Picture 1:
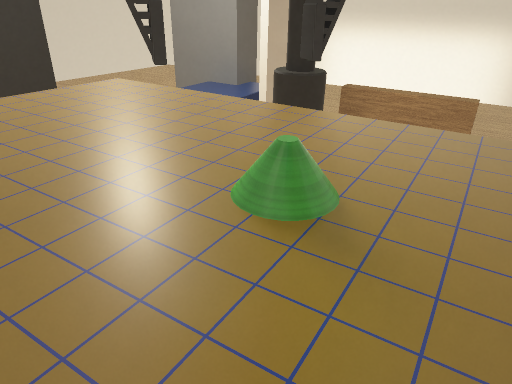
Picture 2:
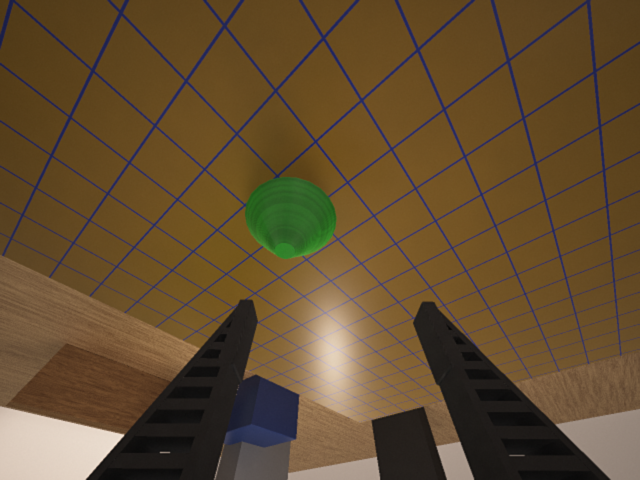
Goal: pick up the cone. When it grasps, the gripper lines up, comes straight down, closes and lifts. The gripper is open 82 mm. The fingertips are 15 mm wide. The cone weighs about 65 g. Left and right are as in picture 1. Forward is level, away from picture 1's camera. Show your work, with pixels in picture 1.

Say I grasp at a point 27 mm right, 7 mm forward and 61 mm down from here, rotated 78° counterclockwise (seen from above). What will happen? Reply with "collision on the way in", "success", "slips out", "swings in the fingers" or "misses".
Open fingertips: (272, 138) and (290, 184)
Their height above the table: 27 mm
Way in: clear.
The fingers overlap it by 13 mm from their tips.
They meet a corner or a slope.
That's too steep for friction to hold.
Answer: slips out
